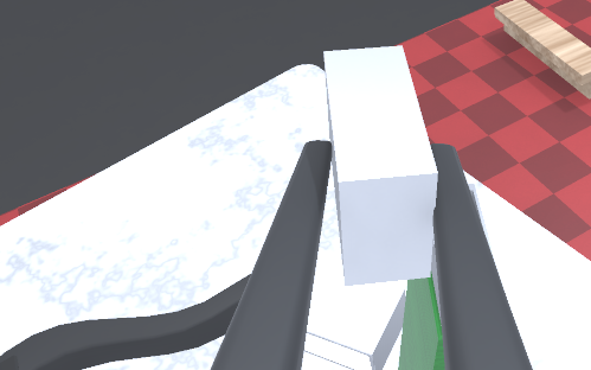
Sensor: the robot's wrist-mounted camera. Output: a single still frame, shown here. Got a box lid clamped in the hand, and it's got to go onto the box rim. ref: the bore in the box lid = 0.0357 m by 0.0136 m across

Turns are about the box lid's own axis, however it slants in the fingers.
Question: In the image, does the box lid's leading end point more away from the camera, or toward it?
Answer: Away
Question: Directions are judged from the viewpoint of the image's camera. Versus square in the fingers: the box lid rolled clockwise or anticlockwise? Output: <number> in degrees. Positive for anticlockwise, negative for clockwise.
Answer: 8.4
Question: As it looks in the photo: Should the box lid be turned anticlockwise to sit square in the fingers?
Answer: No
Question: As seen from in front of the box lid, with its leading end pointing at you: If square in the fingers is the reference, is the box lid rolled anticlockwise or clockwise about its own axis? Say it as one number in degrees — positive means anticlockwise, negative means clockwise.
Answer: -8.4
